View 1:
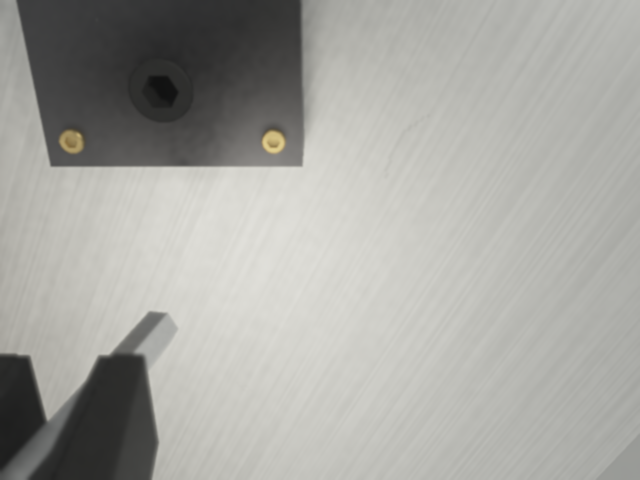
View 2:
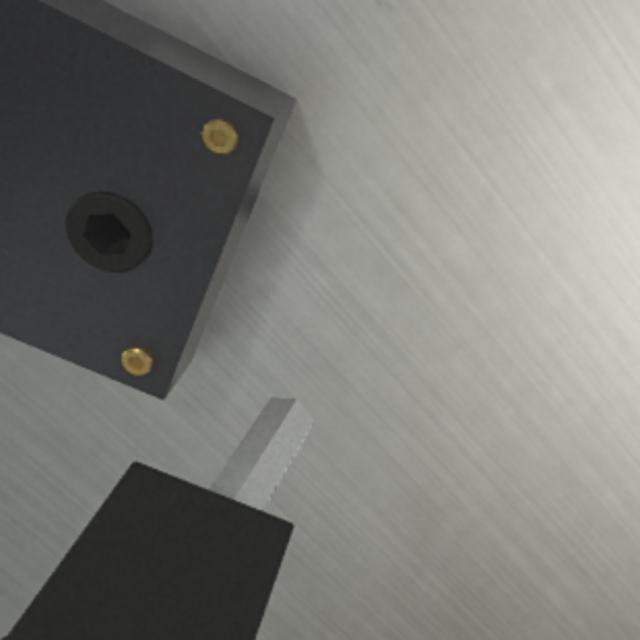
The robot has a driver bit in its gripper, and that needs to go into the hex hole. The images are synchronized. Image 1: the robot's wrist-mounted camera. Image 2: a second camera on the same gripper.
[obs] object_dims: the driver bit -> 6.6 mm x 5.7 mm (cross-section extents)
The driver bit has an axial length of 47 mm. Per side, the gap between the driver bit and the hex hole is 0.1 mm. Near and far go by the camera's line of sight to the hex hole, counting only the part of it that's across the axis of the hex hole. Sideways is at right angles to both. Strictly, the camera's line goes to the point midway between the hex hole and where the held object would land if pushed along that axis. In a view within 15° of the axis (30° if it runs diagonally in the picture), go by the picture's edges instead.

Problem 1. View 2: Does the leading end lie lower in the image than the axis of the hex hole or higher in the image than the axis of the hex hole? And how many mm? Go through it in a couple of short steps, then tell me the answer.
Leading end at (289, 415), hex hole at (107, 234)
Gap along the axis ≈ 26.8 mm
Pushed straight in, it lands at (332, 320)
Its miss has a component of 86.8 px down in the image
Scale that way ≈ 6.51 px/mm
Offset = 86.8 / 6.51 = 13.3 mm
Answer: 13.3 mm lower
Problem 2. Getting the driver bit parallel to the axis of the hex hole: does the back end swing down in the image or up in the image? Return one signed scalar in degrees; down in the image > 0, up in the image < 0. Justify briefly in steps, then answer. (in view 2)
Leading end at (289, 415)
10 mm back along its center line: (255, 470)
If it were straight, that would be at (268, 463)
The difference has a component of 8.5 px down in the image
At about 7.59 px/mm, that's 8.5 / 7.59 = 1.1 mm
Its back end leans asin(1.1 / 10) = 6° that way, so its leading end points up in the image
Answer: -6
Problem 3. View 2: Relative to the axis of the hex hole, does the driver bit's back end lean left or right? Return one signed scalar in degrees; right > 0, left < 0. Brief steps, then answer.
Leading end at (289, 415)
10 mm back along its center line: (255, 470)
If it were straight, that would be at (268, 463)
The difference has a component of 15.1 px left
At about 9.06 px/mm, that's 15.1 / 9.06 = 1.7 mm
Its back end leans asin(1.7 / 10) = 10° that way, so its leading end points right
Answer: -10
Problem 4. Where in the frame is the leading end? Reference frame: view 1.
(161, 325)
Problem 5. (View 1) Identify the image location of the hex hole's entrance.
(160, 91)
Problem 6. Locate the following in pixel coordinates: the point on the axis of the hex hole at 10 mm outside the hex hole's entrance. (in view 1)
(146, 106)
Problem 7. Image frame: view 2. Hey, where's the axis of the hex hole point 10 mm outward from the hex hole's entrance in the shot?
(74, 260)
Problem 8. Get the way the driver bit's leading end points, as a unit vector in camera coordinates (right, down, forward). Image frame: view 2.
[0.17, -0.55, 0.82]
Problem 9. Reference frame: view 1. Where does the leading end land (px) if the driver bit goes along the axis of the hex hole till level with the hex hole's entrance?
(190, 251)
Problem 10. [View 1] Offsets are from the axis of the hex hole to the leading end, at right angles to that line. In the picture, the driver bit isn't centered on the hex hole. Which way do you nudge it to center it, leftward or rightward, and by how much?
Leftward, 19.5 mm
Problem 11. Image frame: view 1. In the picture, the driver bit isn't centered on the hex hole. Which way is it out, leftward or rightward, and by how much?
Rightward, 19.5 mm
